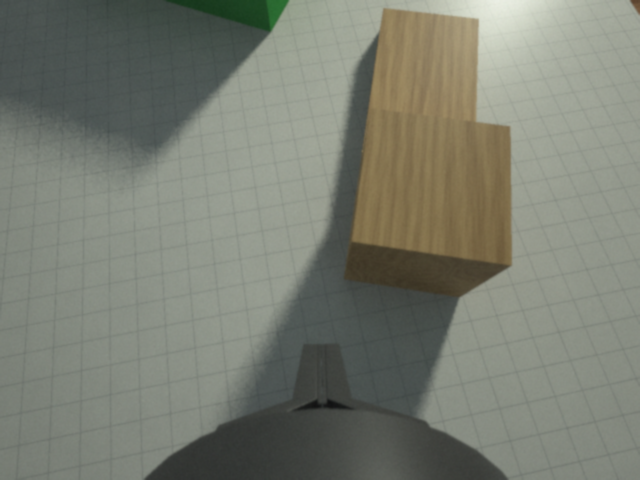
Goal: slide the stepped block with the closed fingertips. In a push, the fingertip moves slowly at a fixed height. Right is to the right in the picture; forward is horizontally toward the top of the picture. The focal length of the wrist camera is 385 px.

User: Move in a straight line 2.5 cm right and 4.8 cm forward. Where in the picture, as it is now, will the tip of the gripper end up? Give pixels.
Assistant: (390, 225)

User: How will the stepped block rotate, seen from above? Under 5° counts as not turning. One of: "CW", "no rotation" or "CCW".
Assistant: no rotation
